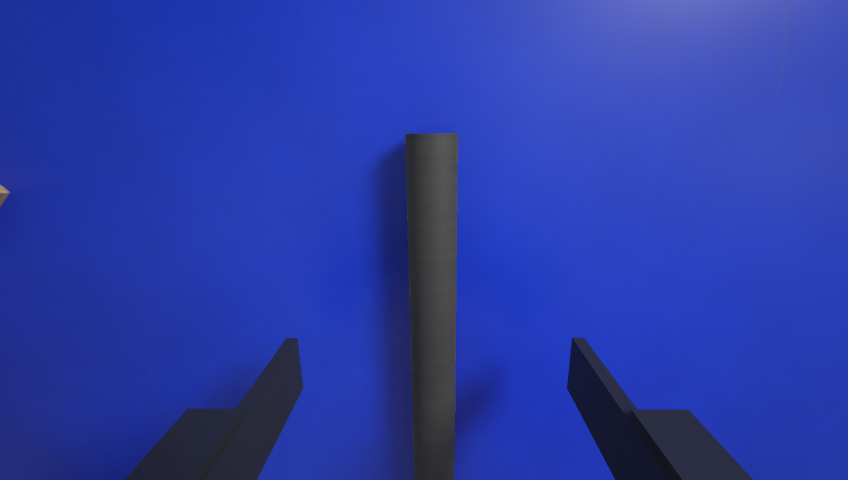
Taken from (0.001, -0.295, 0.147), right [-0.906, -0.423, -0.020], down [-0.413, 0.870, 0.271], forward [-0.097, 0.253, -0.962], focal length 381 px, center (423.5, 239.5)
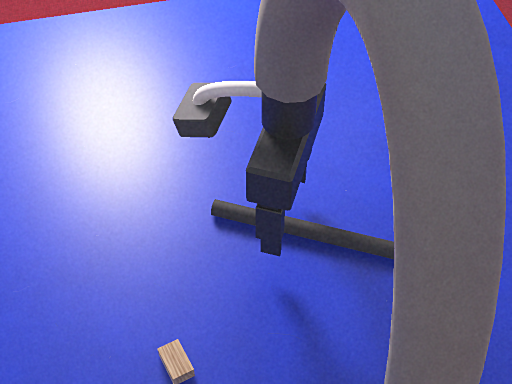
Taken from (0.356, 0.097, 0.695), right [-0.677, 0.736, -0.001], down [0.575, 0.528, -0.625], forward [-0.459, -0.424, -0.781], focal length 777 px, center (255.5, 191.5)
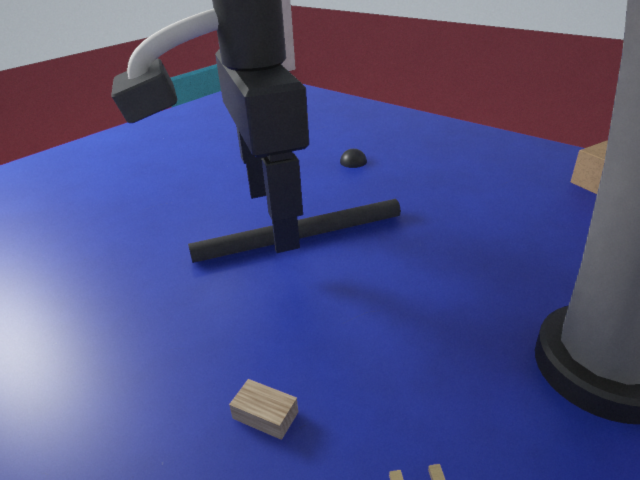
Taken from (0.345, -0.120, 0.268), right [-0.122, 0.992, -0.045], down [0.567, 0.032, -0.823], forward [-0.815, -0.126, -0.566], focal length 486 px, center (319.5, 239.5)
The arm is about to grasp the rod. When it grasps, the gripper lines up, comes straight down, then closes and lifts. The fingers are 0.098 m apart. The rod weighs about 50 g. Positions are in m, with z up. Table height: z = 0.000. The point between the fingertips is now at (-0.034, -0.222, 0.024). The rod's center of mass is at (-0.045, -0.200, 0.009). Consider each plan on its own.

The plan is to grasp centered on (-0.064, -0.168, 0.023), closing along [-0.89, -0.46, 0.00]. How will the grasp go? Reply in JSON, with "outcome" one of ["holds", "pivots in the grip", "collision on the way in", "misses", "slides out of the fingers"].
{"outcome": "misses"}

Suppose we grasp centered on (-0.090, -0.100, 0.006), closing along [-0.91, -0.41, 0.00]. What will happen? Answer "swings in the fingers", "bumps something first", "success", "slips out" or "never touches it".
success

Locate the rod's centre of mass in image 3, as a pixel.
(298, 229)

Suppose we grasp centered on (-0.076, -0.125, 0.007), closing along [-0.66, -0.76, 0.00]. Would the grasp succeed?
Yes

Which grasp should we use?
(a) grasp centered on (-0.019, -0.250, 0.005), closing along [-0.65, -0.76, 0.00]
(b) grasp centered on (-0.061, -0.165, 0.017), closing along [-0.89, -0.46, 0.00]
(a)

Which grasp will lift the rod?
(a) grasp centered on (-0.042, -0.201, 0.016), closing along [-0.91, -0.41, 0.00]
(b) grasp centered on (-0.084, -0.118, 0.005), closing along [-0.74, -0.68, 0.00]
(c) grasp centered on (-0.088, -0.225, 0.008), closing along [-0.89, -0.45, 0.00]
(b)

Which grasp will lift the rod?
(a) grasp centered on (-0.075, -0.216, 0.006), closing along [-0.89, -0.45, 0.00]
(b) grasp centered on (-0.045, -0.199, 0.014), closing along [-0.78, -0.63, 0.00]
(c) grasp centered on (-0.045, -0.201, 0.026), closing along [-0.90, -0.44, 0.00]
(a)

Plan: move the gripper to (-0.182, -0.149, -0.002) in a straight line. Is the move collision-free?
No.

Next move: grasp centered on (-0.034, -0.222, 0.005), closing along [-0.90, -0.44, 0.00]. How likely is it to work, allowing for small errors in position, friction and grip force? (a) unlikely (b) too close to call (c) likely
c
